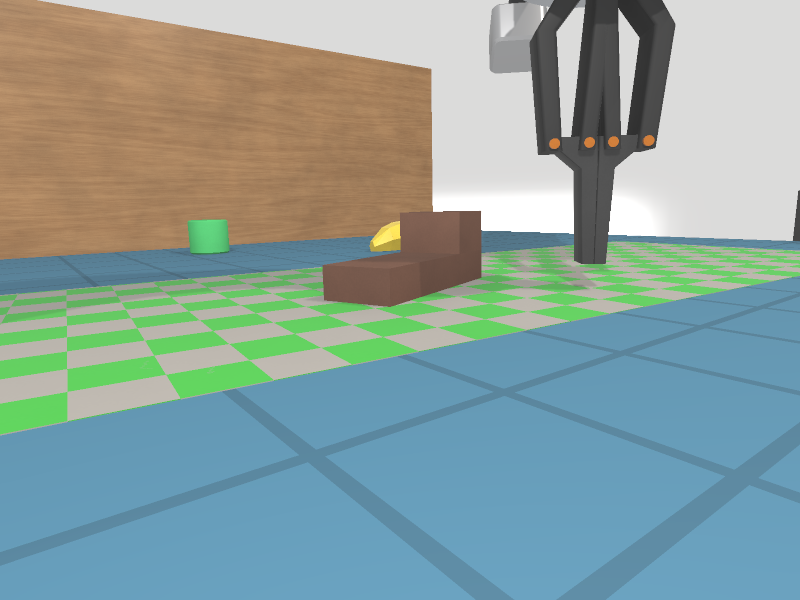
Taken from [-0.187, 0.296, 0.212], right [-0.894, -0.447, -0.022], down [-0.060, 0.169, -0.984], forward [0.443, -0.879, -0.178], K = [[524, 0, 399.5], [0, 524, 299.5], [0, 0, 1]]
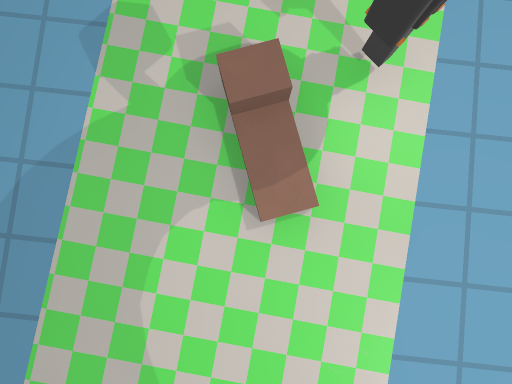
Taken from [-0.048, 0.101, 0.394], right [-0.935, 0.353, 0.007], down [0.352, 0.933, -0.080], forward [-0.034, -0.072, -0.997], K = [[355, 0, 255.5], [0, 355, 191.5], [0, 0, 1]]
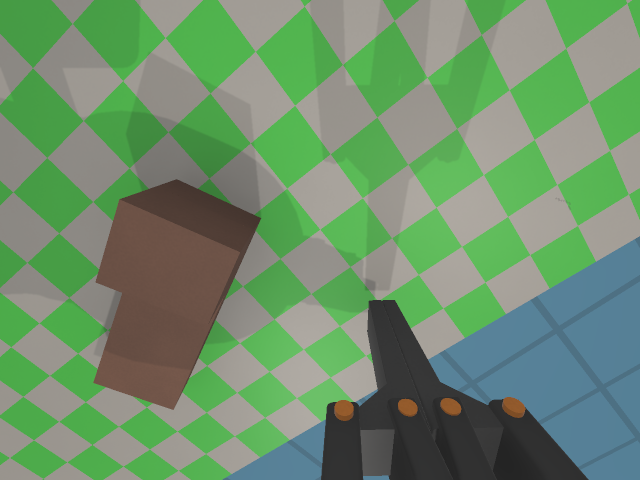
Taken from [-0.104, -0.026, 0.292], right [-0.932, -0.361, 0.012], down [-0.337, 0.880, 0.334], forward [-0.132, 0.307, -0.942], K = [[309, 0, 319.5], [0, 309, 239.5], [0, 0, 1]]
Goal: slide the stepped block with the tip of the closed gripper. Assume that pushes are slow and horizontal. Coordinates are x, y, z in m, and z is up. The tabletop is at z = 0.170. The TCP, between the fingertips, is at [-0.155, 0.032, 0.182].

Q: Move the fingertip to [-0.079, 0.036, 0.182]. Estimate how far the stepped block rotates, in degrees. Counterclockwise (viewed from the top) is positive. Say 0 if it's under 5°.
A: 24
